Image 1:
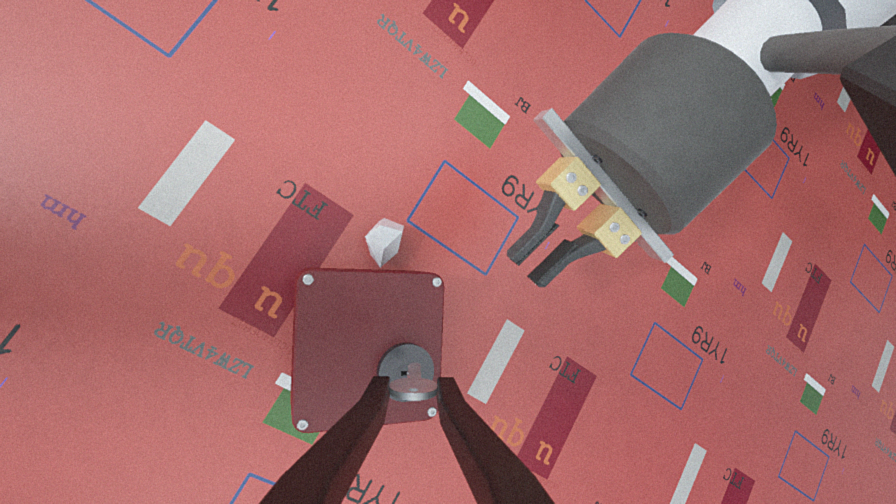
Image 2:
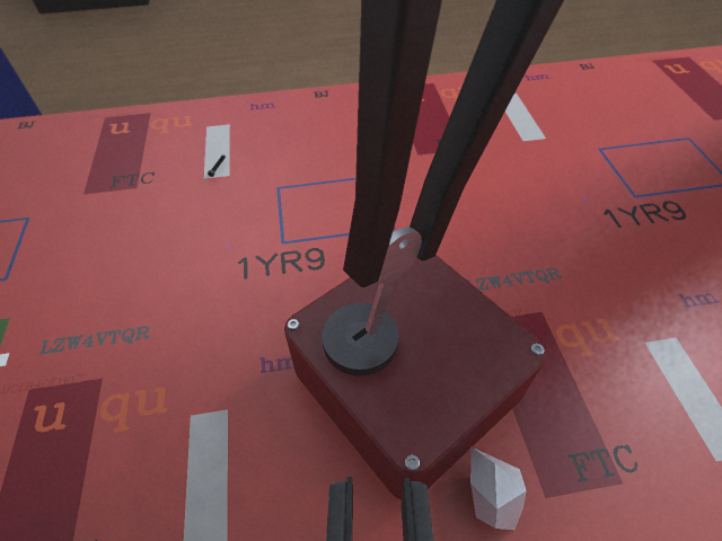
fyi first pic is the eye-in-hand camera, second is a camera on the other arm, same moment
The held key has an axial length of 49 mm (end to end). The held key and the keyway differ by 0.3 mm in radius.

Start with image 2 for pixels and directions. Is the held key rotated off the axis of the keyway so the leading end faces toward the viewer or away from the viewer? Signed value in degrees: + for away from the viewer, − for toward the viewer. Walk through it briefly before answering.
Leading end at (371, 333)
30 mm back along its center line: (389, 275)
If it were straight, that would be at (371, 287)
The difference has a component of 14.9 px away from the viewer
At about 2.34 px/mm, that's 14.9 / 2.34 = 6.4 mm
Its back end leans asin(6.4 / 30) = 12° that way, so its leading end points toward the viewer
=> -12
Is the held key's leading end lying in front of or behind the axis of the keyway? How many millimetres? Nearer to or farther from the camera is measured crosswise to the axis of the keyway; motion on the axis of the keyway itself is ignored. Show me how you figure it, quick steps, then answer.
Image 2: leading end at (371, 333), keyway at (360, 334)
Image 1: leading end at (414, 364), keyway at (407, 373)
Let g be the gap along the axis, d the offset away from image 2's camera, and s the offset to the right in image 2
s ≈ 4.5 mm
In image 2 it looks 0.3 mm out along the axis: 0.51 g + 0.86 d - 0.02 s = 0.3
In image 1 it looks -5.8 mm across the axis (down is positive): 1.0 d + 0.06 s = -5.8
Solving: g = 11.0 mm, d = -6.1 mm
=> in front, 6.1 mm
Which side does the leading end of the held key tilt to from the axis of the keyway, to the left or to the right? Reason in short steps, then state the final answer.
Leading end at (371, 333)
30 mm back along its center line: (389, 275)
If it were straight, that would be at (371, 287)
The difference has a component of 18.6 px to the right
At about 2.92 px/mm, that's 18.6 / 2.92 = 6.4 mm
Its back end leans asin(6.4 / 30) = 12° that way, so its leading end points to the left
=> left
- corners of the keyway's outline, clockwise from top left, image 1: (401, 371), (413, 370), (413, 375), (400, 375)
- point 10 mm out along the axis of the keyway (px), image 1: (412, 377)
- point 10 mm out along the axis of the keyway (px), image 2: (359, 321)
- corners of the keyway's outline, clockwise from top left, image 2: (351, 337), (364, 327), (369, 331), (355, 341)
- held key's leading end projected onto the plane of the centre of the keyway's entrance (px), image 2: (371, 347)
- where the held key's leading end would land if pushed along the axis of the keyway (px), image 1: (408, 359)
